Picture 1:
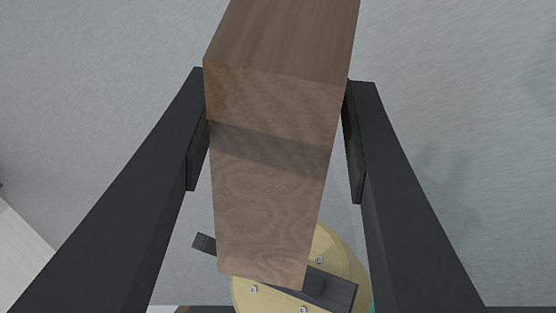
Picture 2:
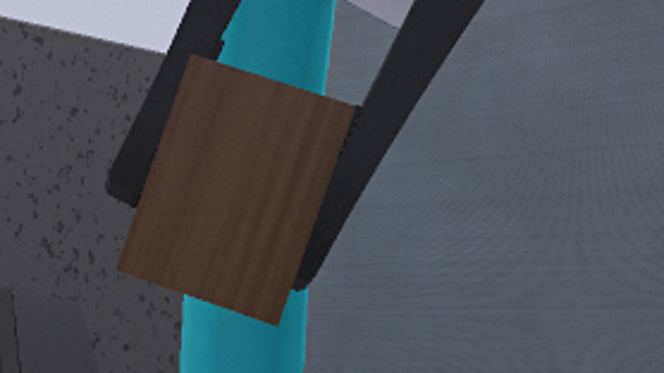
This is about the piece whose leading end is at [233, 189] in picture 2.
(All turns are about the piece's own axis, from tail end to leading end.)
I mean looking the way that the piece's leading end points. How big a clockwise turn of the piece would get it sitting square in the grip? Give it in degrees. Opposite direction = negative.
-8

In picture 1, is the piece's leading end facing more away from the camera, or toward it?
away
